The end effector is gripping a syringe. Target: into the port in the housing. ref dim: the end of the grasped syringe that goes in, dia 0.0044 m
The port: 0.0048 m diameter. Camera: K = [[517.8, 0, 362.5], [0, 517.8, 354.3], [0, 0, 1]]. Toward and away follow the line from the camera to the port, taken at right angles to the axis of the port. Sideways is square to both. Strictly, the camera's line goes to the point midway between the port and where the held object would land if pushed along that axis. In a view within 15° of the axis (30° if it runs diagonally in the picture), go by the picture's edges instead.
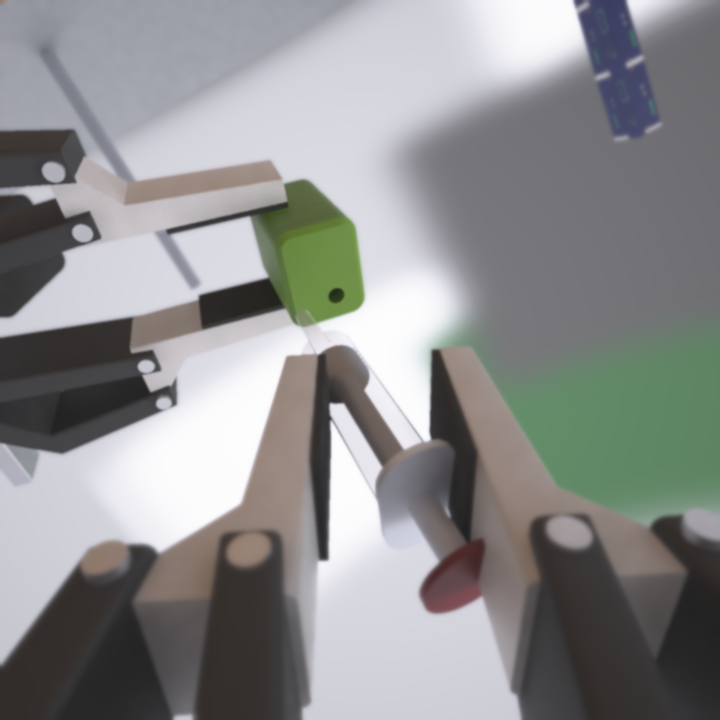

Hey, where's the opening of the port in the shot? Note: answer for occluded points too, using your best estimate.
(336, 295)
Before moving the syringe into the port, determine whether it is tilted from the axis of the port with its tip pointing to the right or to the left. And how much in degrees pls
Left, 1.2 deg
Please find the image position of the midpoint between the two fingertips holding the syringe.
(379, 394)
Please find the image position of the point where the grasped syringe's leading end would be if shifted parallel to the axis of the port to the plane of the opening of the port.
(291, 296)
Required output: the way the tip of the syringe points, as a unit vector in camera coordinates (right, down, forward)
[-0.40, -0.56, 0.73]
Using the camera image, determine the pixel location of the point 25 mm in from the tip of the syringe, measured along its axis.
(338, 372)
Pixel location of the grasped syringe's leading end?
(302, 315)
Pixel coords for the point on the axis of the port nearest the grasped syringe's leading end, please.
(349, 313)
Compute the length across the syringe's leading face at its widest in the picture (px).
14 px
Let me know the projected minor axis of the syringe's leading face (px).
11 px
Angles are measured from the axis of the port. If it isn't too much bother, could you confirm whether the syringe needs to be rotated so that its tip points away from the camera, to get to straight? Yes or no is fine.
Yes
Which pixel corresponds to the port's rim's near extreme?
(332, 289)
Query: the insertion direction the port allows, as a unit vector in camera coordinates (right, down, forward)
[-0.36, -0.53, 0.77]
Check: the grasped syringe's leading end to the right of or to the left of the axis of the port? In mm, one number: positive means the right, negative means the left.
-10.4
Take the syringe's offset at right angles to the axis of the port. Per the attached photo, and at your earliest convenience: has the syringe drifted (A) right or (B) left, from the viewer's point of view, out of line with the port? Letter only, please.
B
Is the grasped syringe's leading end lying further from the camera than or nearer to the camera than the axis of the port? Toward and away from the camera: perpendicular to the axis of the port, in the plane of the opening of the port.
Nearer
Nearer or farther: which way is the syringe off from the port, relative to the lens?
Nearer
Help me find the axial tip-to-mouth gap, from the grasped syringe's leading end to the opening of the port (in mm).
10.4 mm
